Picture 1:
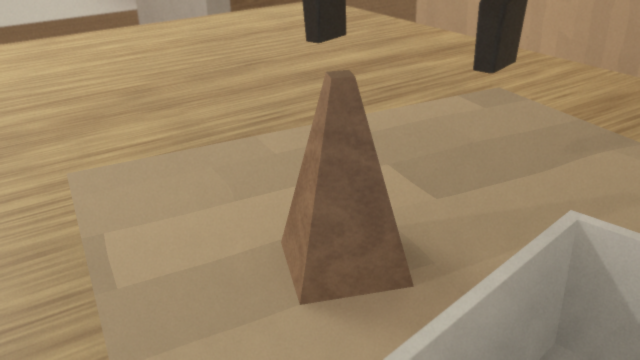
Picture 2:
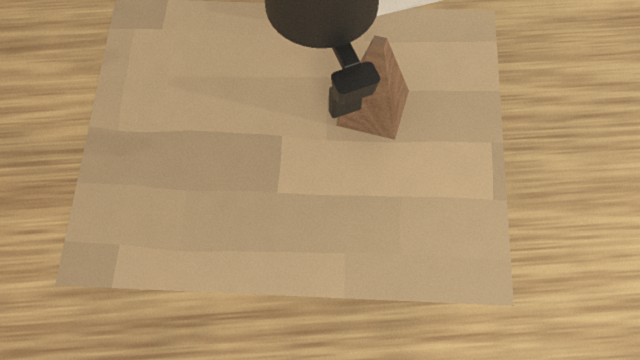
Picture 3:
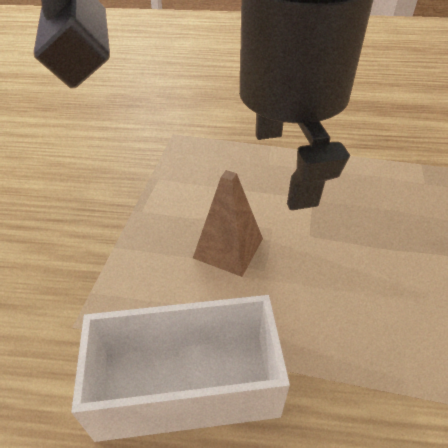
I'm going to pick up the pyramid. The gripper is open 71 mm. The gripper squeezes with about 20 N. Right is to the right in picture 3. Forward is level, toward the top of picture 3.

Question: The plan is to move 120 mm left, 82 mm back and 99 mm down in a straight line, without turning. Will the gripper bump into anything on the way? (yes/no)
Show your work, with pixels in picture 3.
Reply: Path of the gripper's tip: (284, 166) to (124, 338)
Height above the table: 80 mm to -19 mm
After 61 mm, a finger hits the pyramid at (221, 195).
Answer: yes
